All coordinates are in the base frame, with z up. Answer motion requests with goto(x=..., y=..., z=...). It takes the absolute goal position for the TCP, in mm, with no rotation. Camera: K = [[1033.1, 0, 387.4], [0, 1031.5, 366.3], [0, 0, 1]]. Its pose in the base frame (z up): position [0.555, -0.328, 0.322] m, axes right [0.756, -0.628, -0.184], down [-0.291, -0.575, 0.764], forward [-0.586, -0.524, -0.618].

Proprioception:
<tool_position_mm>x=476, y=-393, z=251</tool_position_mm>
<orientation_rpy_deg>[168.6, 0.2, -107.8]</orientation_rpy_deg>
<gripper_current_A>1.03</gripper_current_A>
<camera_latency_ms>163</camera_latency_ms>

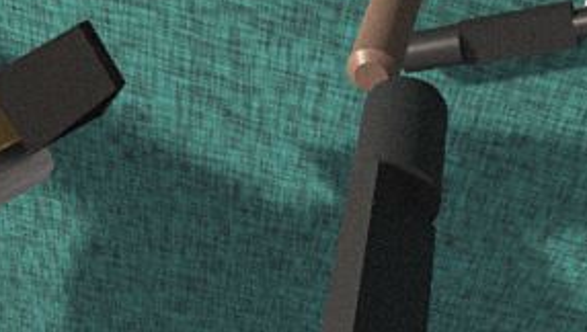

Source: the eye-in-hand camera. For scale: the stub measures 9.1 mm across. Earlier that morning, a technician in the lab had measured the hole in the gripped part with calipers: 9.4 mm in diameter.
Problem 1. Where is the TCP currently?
x=476, y=-393, z=251
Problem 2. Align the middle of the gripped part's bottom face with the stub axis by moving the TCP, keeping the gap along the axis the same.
goto(x=468, y=-390, z=251)
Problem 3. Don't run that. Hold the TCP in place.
goto(x=476, y=-393, z=251)
